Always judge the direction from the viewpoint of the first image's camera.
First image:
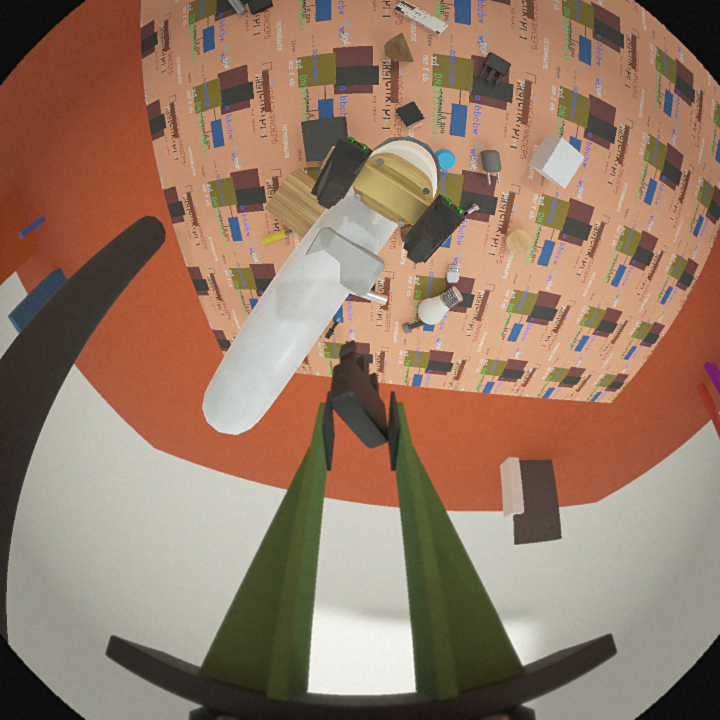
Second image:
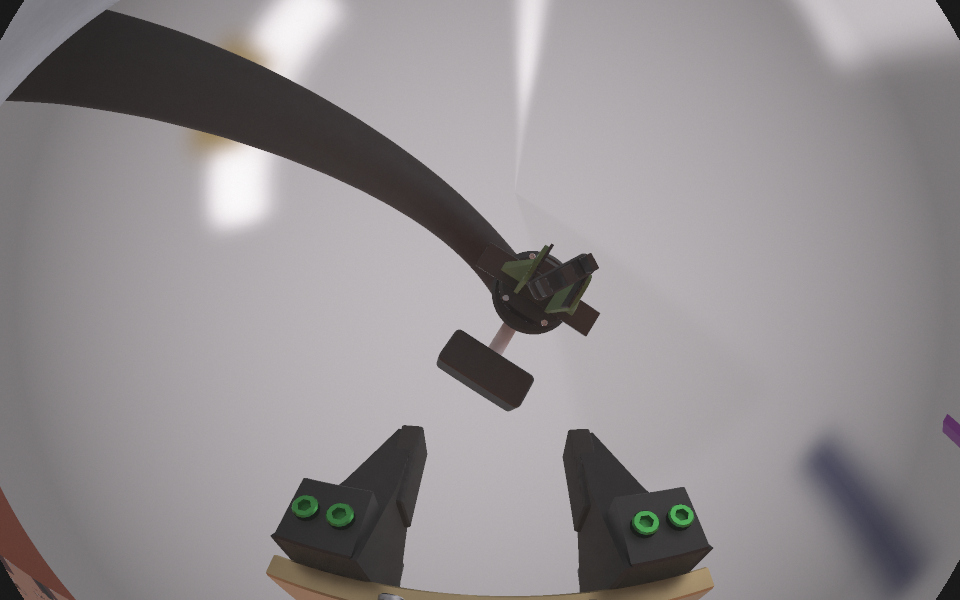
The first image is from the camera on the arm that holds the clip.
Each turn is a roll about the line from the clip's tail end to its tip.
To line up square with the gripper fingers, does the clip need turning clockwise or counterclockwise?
Clockwise
